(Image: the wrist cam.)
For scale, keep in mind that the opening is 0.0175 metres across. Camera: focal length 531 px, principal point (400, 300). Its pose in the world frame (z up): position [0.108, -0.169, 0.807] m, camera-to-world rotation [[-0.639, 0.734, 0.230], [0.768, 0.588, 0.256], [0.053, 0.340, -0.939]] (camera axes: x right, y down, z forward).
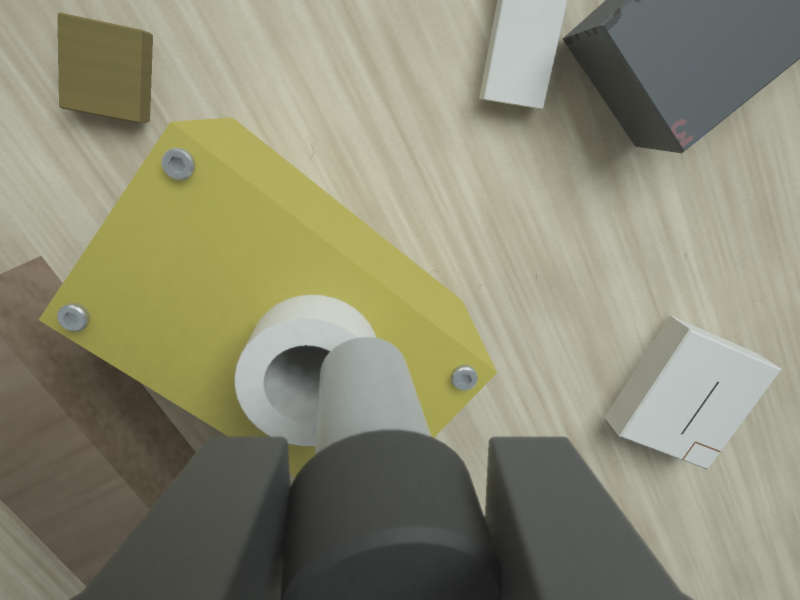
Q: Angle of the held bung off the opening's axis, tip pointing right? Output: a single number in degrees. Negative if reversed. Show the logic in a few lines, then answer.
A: Tip at (364, 374)
30 mm back along its center line: (382, 507)
If it were straight, that would be at (361, 488)
The difference has a component of 23.9 px right
At about 7.88 px/mm, that's 23.9 / 7.88 = 3.0 mm
Its back end leans asin(3.0 / 30) = 6° that way, so its tip points left
Answer: -6
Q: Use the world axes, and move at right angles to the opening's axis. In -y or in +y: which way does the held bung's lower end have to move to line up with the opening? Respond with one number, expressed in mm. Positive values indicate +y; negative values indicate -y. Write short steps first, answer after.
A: Move right ≈ -10.1 mm, along [-0.51, 0.86, 0.00]
Move away from the camera ≈ 8.8 mm, along [0.86, 0.51, 0.00]
y: -10.1 × 0.86 + 8.8 × 0.51 = -4.2 mm
Answer: -4.2
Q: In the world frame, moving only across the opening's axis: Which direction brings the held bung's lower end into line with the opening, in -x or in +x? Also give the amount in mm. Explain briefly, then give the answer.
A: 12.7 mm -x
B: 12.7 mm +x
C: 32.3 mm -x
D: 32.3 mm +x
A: Move right ≈ -10.1 mm, along [-0.51, 0.86, 0.00]
Move away from the camera ≈ 8.8 mm, along [0.86, 0.51, 0.00]
x: -10.1 × -0.51 + 8.8 × 0.86 = 12.7 mm
Answer: B
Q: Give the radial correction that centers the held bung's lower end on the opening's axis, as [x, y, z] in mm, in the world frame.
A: [12.7, -4.2, 0.0]
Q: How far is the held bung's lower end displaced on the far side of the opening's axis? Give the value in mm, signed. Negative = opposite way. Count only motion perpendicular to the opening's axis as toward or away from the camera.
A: -8.8
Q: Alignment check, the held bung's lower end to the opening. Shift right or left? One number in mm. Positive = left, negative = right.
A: +10.1
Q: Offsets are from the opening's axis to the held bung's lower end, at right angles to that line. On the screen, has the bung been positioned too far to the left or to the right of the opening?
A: It has been positioned too far to the right.
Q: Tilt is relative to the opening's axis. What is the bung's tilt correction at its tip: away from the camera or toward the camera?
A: The tip needs 6° away from the camera.
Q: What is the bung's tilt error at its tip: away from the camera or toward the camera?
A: The tip is off by 6° toward the camera.
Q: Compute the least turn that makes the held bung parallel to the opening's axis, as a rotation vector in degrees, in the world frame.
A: [8, -2, 0]
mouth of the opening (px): (308, 385)
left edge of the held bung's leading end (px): (320, 372)
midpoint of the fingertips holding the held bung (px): (388, 511)
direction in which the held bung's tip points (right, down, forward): [-0.14, -0.44, 0.89]
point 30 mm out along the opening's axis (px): (285, 486)
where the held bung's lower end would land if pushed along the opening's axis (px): (364, 351)
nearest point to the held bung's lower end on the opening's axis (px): (302, 411)
